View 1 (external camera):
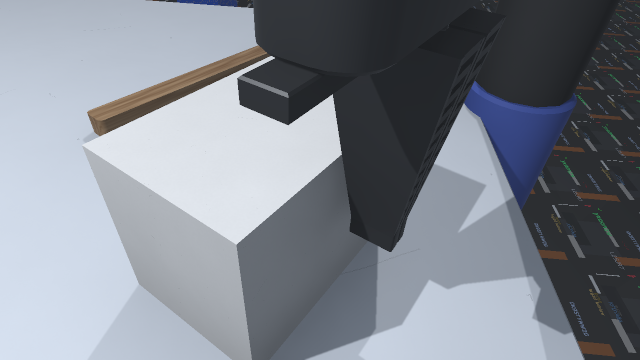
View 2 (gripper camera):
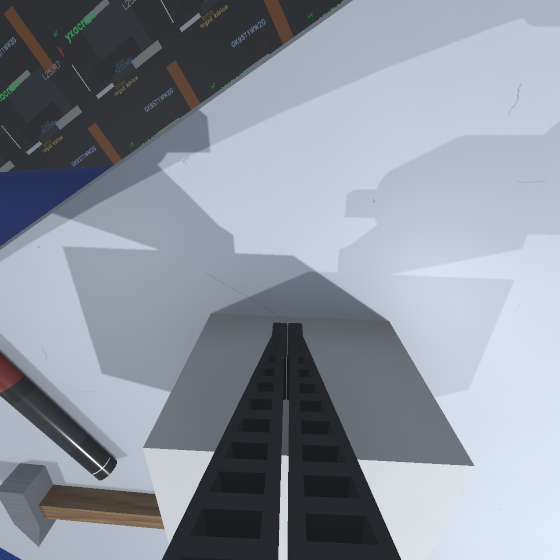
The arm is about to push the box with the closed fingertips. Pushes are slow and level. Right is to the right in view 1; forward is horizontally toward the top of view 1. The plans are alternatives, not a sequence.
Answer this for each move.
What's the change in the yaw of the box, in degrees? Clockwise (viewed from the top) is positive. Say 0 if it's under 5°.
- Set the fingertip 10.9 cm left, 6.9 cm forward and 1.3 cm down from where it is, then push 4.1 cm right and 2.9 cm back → 0
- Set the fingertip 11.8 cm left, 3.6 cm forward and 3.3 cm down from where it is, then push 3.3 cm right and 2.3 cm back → -18
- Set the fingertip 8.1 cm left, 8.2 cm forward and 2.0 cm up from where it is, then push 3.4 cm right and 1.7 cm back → 20
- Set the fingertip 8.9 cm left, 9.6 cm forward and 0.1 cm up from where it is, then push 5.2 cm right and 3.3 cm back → 27
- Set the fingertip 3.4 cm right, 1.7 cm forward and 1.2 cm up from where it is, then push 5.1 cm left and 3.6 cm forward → -26
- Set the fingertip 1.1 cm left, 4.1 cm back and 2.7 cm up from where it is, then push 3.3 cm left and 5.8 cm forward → 0
